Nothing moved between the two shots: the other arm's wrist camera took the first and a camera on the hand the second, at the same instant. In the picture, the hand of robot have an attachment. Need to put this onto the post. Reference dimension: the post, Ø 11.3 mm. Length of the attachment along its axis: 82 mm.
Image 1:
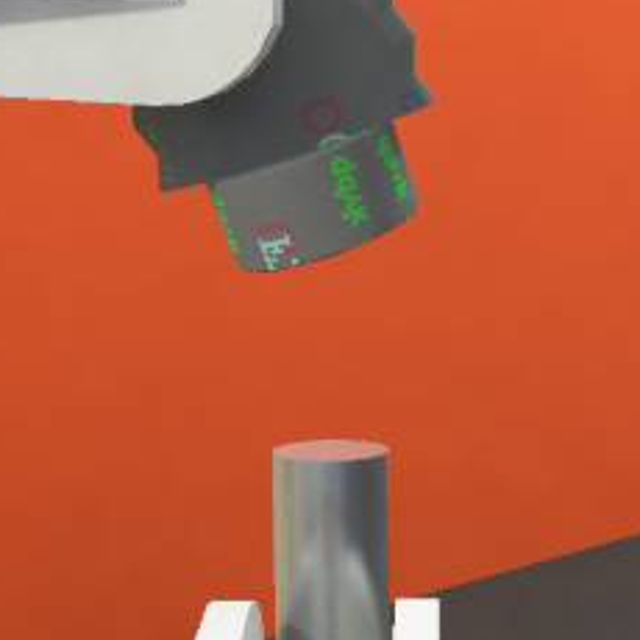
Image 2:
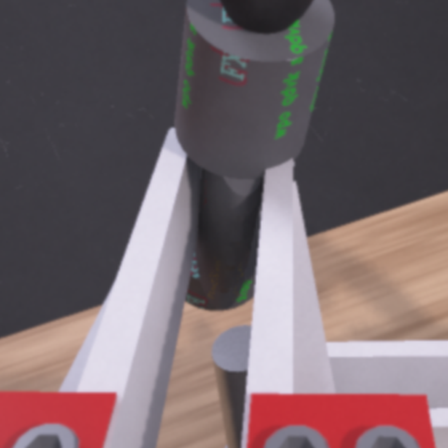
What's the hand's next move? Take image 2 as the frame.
Swing the attachment's tail end 10 degrees left and 19 degrees away from the camera, pivoting on its leading end. Shift the attachment 2.2 mm right. Then guide it straight on.
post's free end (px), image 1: [330, 450]
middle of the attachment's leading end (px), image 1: [329, 234]
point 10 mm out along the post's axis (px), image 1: [329, 347]
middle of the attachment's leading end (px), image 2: [216, 263]
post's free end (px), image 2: [240, 347]
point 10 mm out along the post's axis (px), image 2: [235, 307]
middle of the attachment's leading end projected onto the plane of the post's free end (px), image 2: [229, 349]
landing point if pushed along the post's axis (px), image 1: [332, 446]
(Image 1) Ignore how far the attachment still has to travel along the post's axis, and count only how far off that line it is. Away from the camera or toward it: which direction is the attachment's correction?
Toward the camera.
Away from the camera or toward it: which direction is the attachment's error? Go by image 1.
Away from the camera.
